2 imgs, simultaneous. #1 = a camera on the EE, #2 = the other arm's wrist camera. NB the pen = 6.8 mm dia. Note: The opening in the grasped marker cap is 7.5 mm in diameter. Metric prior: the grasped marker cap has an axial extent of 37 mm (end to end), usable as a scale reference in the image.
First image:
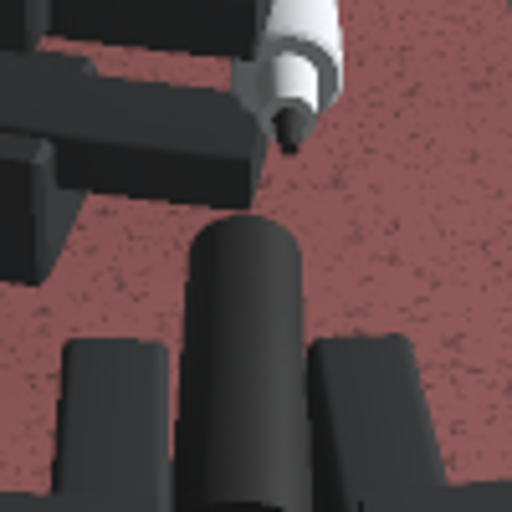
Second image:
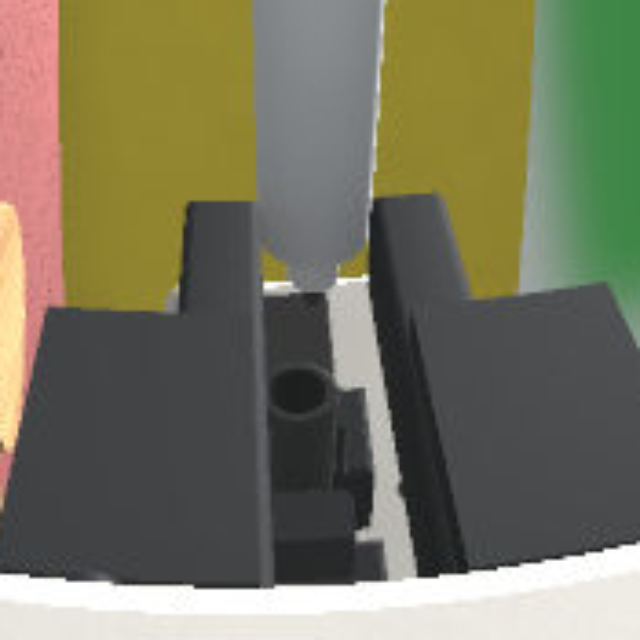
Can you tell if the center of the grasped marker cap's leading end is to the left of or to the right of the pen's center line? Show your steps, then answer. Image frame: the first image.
Leading end at [244, 255], pen at [289, 148]
Gap along the axis ≈ 16.0 mm
Pushed straight on, it lands at [245, 163]
Its miss has a component of 44.1 px to the left
Scale that way ≈ 9.91 px/mm
Offset = 44.1 / 9.91 = 4.5 mm
Final answer: Left

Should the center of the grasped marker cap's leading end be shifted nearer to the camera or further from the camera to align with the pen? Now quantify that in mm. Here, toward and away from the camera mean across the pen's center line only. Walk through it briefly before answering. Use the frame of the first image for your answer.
The first image: leading end at [244, 255], pen at [289, 148]
The second image: leading end at [297, 391], pen at [312, 300]
Let g be the gap along the axis, d the offset away from the first image's camera, and s the offset to the right in the first image
s ≈ -4.5 mm
In the first image it looks 10.2 mm out along the axis: 0.56 g + 0.83 d + 0.02 s = 10.2
In the second image it looks -1.6 mm across the axis (right is positive): -1.0 d - 0.04 s = -1.6
Solving: g = 15.7 mm, d = 1.8 mm
Final answer: 1.8 mm nearer
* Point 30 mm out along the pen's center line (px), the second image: [309, 412]
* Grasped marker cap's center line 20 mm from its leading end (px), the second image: [297, 455]
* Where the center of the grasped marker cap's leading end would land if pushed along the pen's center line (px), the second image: [298, 327]

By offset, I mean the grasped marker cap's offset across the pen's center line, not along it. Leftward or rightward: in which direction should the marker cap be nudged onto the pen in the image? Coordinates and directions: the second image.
Rightward

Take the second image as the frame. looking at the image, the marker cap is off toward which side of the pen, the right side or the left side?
the left side
